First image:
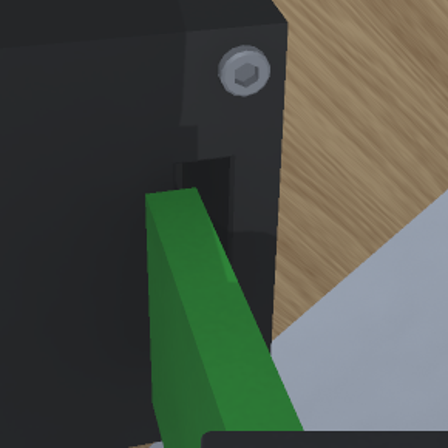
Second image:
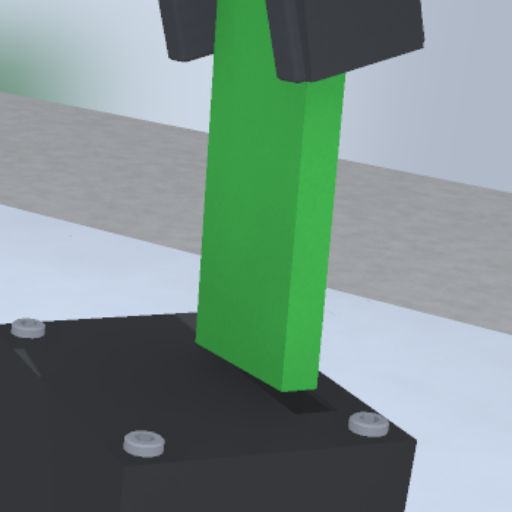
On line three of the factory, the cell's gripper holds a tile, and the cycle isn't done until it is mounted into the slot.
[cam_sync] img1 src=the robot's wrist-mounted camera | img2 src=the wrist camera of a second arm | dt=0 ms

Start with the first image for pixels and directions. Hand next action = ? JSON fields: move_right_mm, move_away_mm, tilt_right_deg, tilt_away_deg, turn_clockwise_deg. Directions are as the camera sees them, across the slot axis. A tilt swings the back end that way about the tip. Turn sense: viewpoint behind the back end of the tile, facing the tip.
{"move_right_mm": 4.9, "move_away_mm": -0.7, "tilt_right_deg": -1, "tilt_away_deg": 5, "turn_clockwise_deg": 0}
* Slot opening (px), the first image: [202, 266]
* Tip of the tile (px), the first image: [173, 298]
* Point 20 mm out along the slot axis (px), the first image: [242, 378]
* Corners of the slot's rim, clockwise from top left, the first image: [176, 166], [231, 159], [225, 355], [176, 363]
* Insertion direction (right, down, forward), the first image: [-0.26, -0.40, 0.88]
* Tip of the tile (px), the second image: [252, 365]
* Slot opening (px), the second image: [269, 376]
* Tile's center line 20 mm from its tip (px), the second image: [261, 248]
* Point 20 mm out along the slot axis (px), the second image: [284, 264]
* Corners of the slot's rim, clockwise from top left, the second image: [210, 346], [245, 343], [334, 409], [296, 412]
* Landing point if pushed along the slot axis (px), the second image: [250, 381]
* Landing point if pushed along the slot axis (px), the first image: [168, 282]
